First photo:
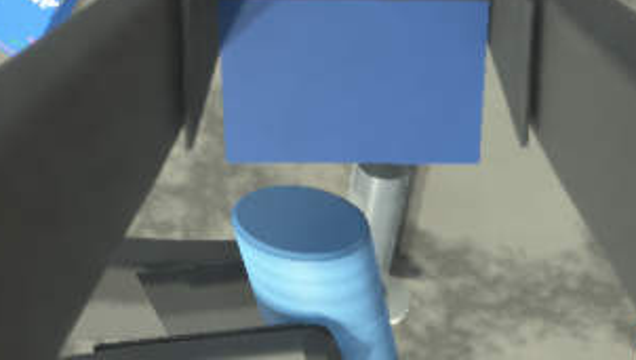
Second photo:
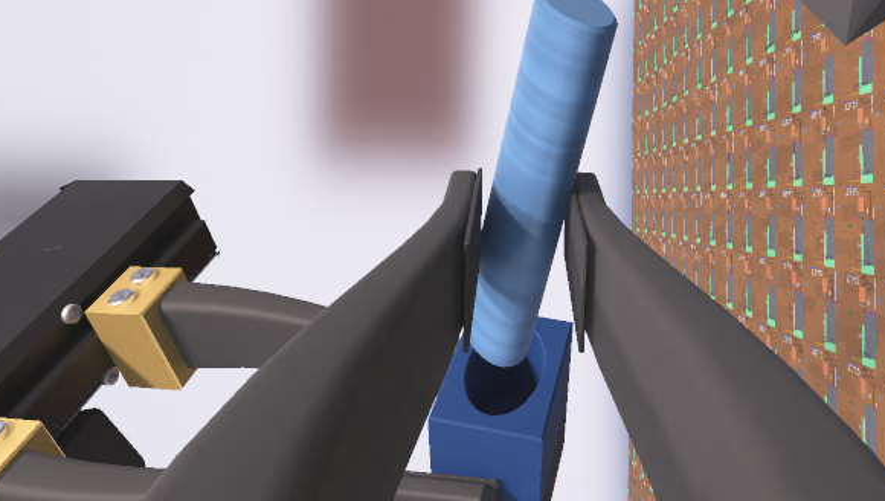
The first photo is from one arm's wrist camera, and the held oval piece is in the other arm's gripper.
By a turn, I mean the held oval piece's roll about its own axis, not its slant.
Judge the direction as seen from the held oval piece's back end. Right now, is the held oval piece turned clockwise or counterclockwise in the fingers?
Counterclockwise
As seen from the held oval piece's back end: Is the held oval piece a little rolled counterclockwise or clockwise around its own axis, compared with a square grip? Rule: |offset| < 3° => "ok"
Counterclockwise
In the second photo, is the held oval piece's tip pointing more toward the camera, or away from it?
Away
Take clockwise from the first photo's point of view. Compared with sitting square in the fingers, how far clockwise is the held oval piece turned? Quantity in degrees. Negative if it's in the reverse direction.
11
